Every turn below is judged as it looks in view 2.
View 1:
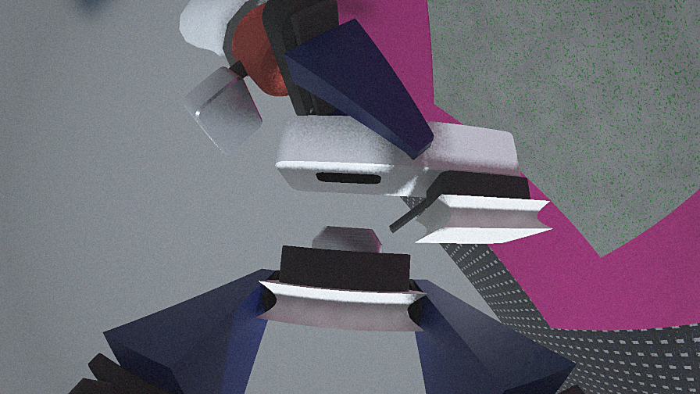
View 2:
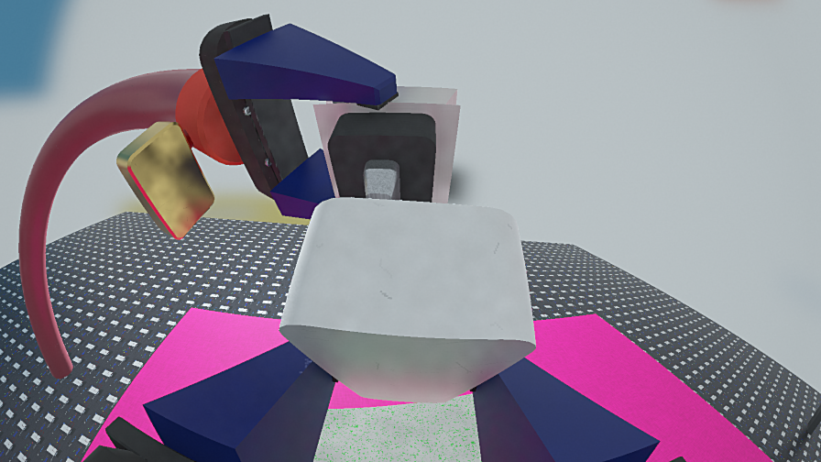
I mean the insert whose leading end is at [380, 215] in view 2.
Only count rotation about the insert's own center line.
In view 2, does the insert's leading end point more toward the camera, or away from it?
Toward
